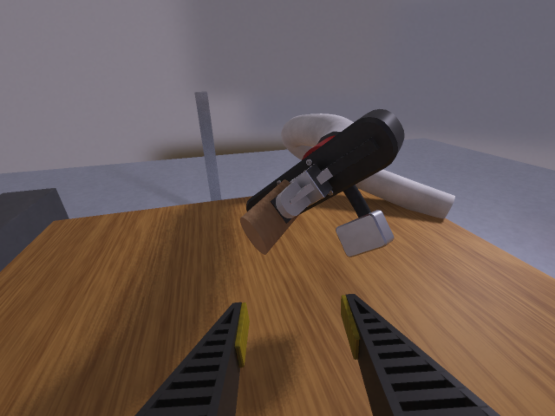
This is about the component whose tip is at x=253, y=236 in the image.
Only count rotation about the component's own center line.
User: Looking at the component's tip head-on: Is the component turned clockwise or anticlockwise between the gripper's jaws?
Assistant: Clockwise

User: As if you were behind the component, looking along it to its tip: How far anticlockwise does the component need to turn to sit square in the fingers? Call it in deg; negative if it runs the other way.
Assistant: -9

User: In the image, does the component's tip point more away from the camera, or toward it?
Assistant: Toward
